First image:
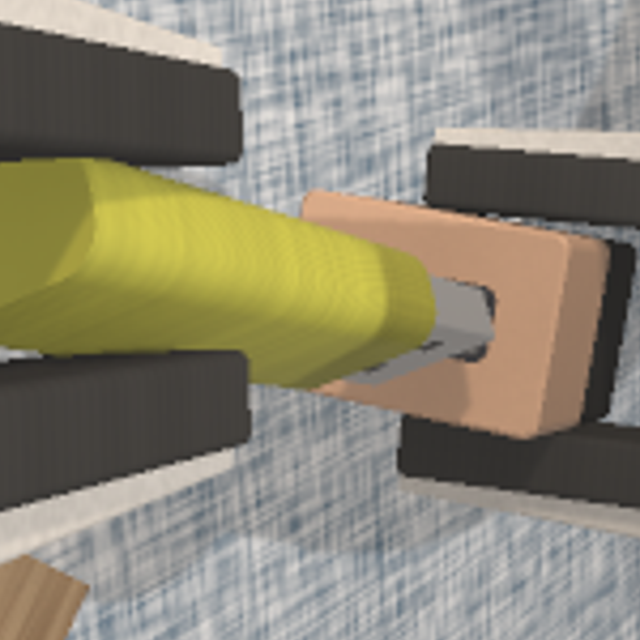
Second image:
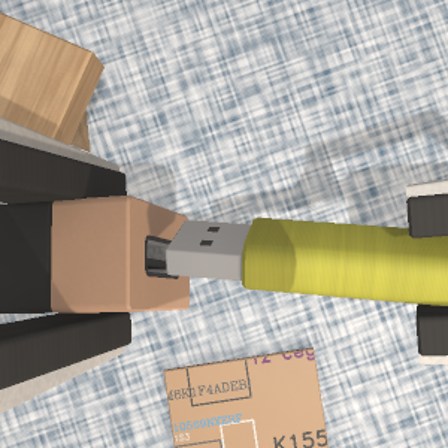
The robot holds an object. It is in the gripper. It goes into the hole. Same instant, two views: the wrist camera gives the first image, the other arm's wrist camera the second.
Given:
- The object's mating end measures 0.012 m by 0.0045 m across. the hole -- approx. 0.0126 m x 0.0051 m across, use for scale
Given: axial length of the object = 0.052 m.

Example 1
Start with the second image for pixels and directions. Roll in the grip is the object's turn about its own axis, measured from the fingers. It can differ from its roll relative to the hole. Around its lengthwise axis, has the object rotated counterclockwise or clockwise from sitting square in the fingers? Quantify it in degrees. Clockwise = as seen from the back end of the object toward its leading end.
counterclockwise, 19 degrees
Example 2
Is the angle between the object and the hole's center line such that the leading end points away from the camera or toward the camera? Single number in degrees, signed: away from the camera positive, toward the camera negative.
-7
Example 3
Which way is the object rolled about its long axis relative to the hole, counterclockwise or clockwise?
counterclockwise
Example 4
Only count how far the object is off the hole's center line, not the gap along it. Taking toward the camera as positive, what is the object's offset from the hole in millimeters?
3 mm
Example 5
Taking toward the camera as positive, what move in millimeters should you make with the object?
-3 mm
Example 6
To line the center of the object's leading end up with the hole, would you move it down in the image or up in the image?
down
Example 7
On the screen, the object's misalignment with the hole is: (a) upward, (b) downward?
(a) upward
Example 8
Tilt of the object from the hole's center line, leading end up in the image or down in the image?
up
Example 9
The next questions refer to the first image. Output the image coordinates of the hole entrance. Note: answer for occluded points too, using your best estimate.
x=415, y=311
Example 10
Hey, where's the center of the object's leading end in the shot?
x=428, y=338
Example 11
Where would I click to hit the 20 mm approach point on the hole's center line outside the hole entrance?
x=314, y=314
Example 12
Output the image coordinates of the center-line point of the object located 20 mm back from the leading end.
x=299, y=309
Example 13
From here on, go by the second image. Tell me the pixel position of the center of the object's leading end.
x=176, y=246
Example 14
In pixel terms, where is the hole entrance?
x=163, y=258
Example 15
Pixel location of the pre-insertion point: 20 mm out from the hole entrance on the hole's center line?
x=278, y=253
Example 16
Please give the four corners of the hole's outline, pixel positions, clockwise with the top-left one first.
x=147, y=239, x=177, y=246, x=177, y=274, x=147, y=271
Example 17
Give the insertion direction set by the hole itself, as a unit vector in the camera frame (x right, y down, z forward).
[-0.97, 0.04, 0.24]
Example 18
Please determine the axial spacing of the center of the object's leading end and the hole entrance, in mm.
4 mm
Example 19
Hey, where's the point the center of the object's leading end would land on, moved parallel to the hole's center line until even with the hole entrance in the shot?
x=156, y=246
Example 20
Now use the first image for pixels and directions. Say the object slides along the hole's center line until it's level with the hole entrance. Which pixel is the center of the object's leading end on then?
x=443, y=337
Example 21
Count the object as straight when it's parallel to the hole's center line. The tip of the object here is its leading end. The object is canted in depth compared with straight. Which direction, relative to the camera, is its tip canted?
Toward the camera
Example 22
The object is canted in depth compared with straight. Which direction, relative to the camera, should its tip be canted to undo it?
Away from the camera
